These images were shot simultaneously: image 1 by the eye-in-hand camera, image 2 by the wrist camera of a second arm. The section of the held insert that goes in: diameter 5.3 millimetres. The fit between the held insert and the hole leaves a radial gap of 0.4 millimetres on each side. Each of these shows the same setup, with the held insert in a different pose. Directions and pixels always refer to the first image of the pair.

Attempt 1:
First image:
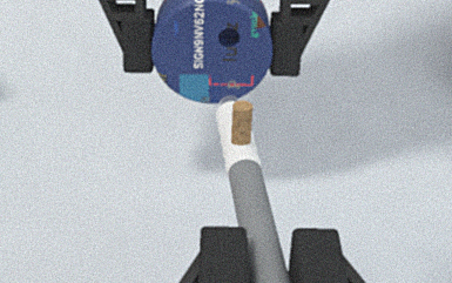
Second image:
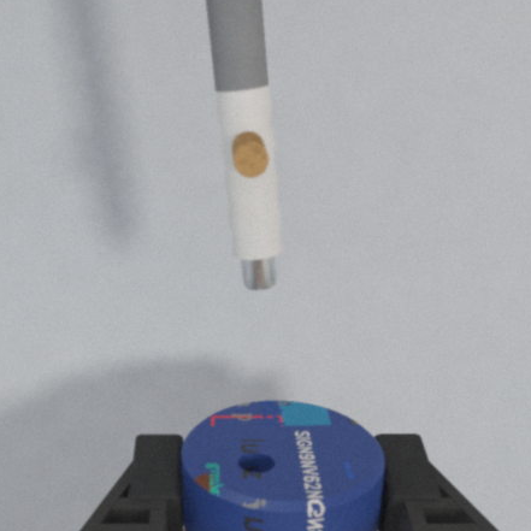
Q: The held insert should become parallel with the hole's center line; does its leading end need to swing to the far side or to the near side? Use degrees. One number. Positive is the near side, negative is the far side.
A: -0.6
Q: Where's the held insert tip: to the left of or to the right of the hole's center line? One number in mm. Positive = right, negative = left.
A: -0.3
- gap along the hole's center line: 29.4 mm

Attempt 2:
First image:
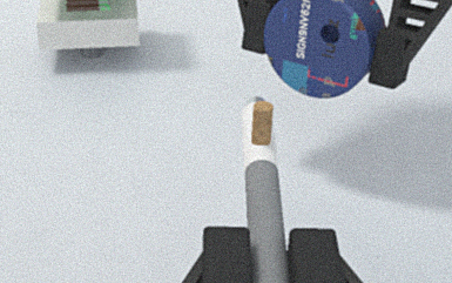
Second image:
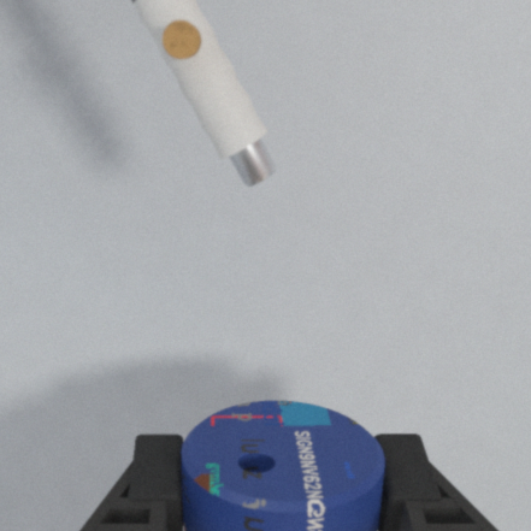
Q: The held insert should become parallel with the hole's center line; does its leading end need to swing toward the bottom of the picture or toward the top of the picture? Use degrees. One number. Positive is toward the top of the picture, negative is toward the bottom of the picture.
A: -5.2
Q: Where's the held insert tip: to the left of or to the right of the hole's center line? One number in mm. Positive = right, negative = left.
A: -0.2
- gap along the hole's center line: 45.4 mm

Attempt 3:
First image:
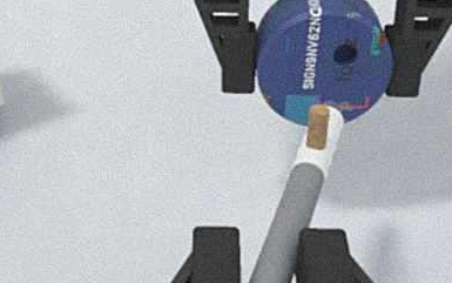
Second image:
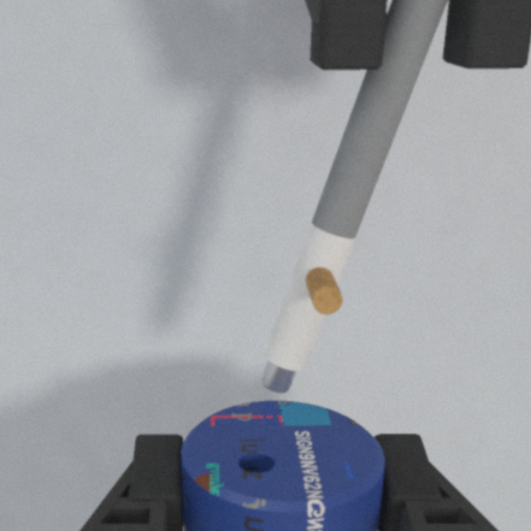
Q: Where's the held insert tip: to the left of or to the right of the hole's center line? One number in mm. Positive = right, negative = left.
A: -6.6
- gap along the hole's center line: 8.5 mm

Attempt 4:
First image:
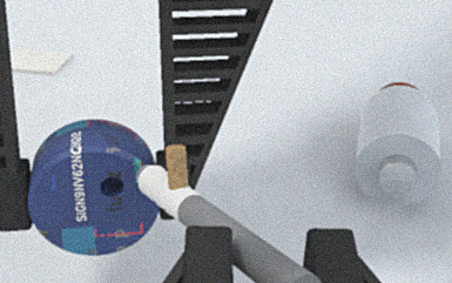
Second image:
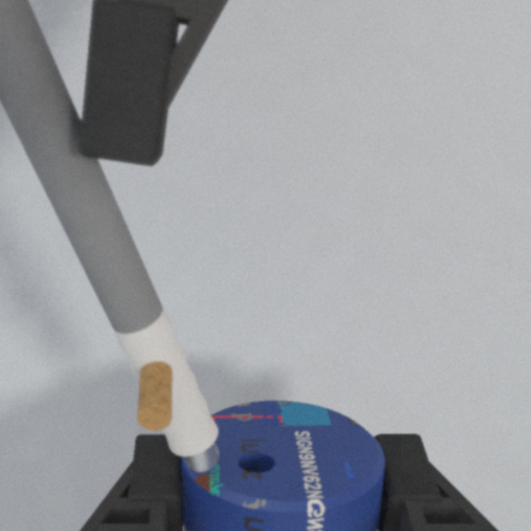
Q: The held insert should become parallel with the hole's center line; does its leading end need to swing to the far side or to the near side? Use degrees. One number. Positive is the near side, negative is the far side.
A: 11.9
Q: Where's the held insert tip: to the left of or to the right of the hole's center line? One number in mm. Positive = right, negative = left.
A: 8.6
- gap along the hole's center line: 3.8 mm

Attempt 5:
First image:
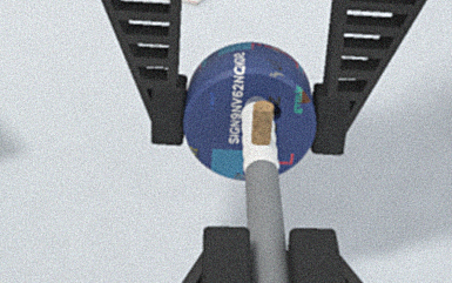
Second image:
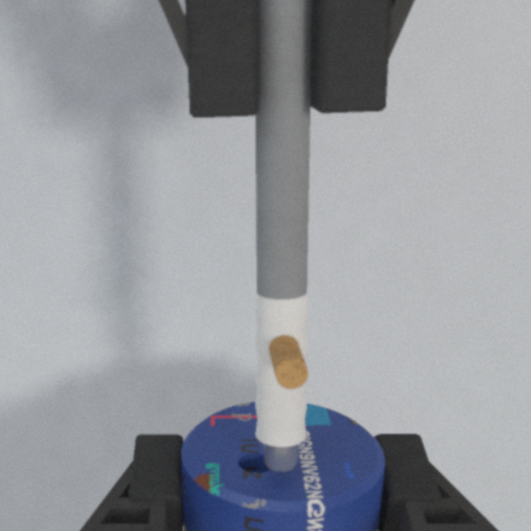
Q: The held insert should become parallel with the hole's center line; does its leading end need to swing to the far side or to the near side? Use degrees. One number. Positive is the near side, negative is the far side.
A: -2.4
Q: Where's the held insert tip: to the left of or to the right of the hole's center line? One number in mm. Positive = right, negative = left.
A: -3.1
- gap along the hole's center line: 1.8 mm

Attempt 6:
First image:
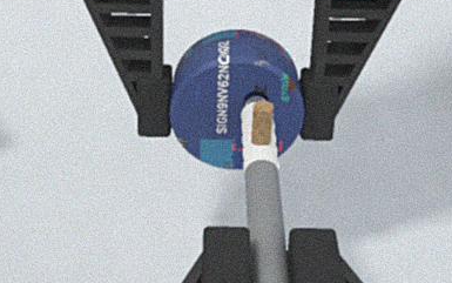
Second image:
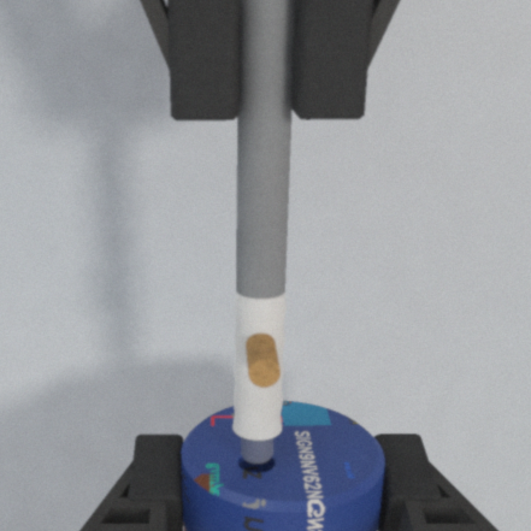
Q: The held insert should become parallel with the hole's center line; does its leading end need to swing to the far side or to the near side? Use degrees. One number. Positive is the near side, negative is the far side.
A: 0.0
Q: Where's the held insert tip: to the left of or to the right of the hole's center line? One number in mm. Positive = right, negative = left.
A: 0.0
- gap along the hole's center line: 1.2 mm
